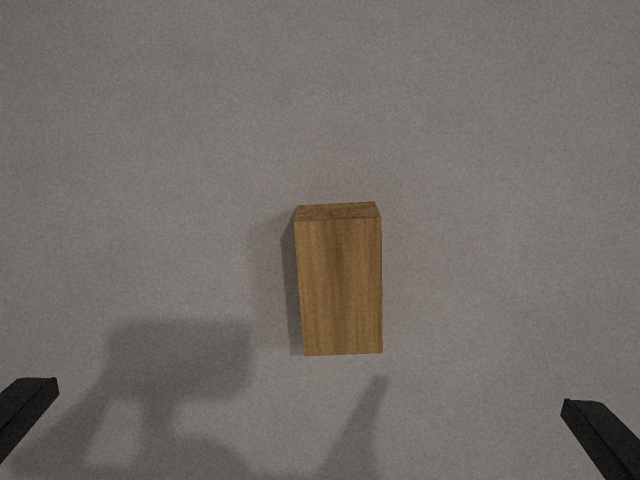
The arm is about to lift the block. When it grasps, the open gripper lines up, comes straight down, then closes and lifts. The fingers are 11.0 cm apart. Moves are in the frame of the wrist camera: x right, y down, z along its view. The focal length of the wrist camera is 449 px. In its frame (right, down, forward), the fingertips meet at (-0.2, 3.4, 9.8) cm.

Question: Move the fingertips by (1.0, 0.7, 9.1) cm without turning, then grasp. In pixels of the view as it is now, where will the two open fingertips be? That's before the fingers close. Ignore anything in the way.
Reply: (207, 332) and (468, 343)

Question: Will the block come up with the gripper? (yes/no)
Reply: yes
